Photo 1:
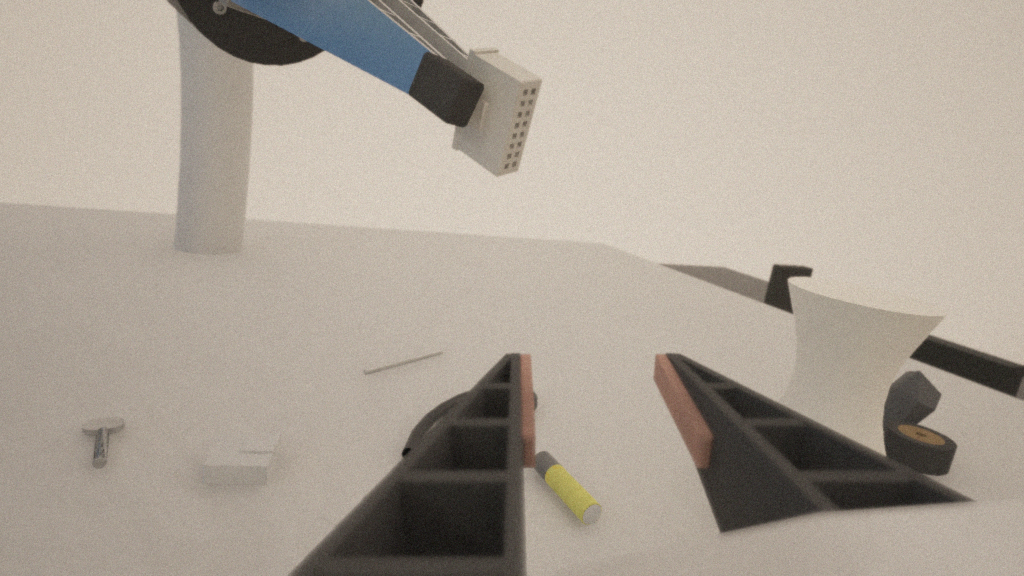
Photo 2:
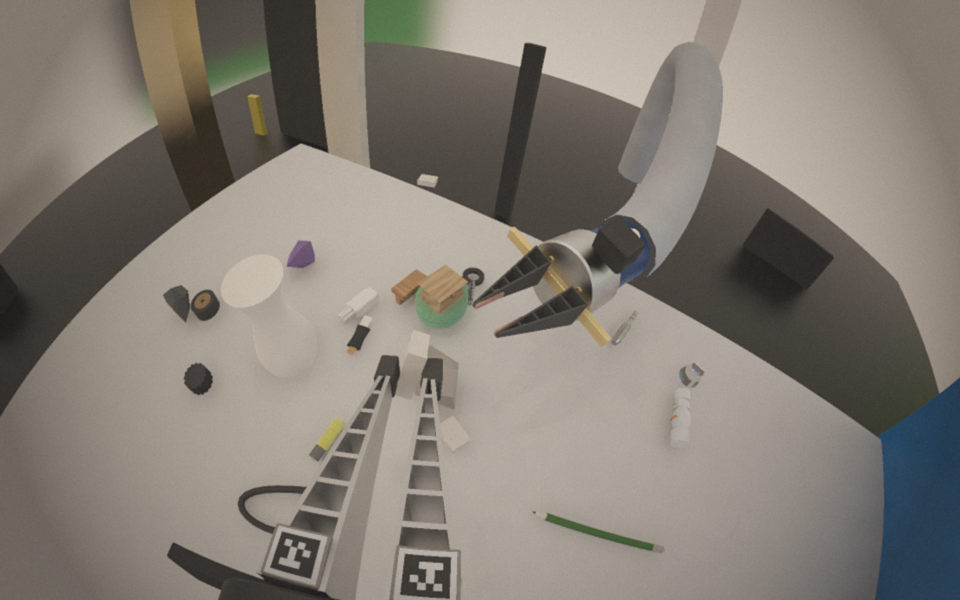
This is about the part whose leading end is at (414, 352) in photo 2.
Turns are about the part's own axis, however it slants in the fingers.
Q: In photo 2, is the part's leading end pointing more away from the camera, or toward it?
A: Away
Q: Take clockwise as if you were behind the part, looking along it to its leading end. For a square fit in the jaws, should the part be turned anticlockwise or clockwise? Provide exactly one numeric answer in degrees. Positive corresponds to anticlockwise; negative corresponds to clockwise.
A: 18
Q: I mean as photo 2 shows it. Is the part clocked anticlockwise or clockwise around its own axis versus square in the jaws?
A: Clockwise
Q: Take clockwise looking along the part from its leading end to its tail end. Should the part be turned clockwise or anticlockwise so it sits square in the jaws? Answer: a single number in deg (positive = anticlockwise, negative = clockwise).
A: -18
